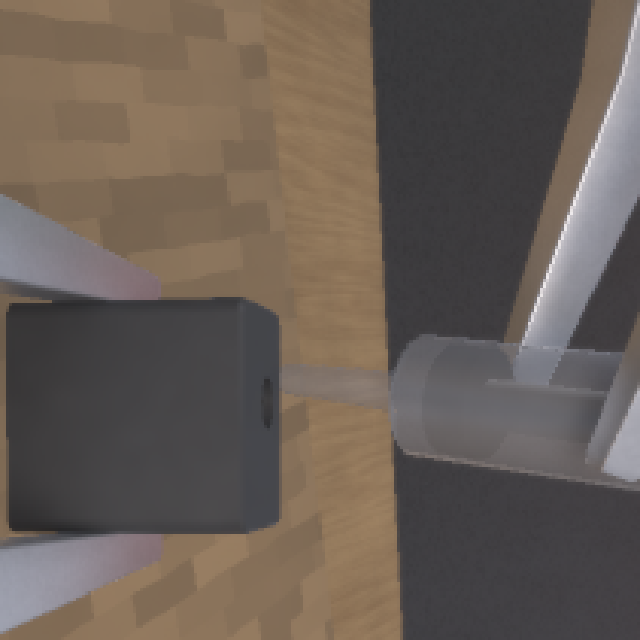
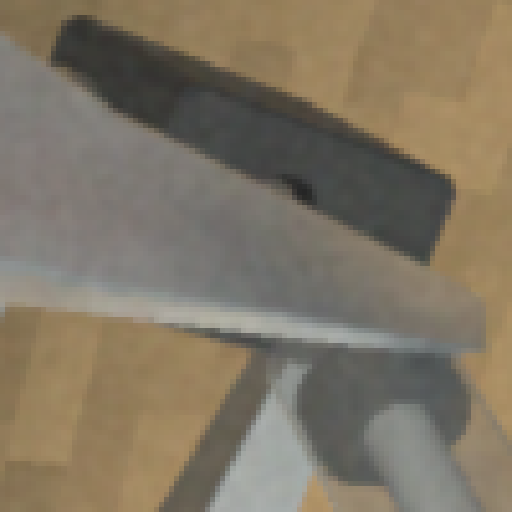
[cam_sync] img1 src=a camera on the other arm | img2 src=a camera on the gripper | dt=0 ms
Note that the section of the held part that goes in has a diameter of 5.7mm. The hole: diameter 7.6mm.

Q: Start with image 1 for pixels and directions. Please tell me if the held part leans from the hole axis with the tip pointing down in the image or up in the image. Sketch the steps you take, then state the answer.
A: Tip at (287, 378)
30 mm back along its center line: (467, 401)
If it were straight, that would be at (491, 375)
The difference has a component of 25.7 px down in the image
At about 7.19 px/mm, that's 25.7 / 7.19 = 3.6 mm
Its rear end leans asin(3.6 / 30) = 7° that way, so its tip points up in the image
=> Up
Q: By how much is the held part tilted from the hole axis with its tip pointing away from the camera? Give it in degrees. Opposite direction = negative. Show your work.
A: If it were straight, the held part would be seen about 78° from end-on
It's seen about 55° from end-on
Its rear end leans 78 - 55 = 23° towards the camera, so its tip points away from the camera
=> +23
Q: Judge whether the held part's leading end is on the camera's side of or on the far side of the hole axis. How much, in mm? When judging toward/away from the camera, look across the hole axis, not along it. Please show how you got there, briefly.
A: Image 1: tip at (287, 378), hole at (267, 403)
Image 2: tip at (267, 196), hole at (283, 212)
Let g be the gap along the axis, d the offset away from image 1's camera, and s the offset downward in image 1
s ≈ -3.6 mm
In image 1 it looks 3.0 mm out along the axis: 0.97 g + 0.23 d = 3.0
In image 2 it looks -0.4 mm across the axis (down is positive): -0.97 d - 0.26 s = -0.4
Solving: g = 2.8 mm, d = 1.4 mm
=> Far side, 1.4 mm
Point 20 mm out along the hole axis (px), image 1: (402, 401)
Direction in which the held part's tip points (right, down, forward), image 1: [-0.81, -0.14, 0.56]
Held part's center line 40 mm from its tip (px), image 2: (425, 481)
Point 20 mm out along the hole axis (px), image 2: (371, 267)
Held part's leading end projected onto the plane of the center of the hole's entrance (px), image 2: (256, 189)
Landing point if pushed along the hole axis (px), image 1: (269, 378)
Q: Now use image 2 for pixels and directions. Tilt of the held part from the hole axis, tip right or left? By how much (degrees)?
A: Right, 4°
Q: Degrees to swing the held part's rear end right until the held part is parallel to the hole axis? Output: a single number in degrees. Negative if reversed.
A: +4
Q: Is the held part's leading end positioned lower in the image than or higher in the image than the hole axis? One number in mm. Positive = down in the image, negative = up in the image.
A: -2.9
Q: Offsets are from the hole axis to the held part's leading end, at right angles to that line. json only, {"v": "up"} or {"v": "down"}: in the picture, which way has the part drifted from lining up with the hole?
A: {"v": "up"}
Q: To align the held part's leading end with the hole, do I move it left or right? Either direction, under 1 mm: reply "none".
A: Right
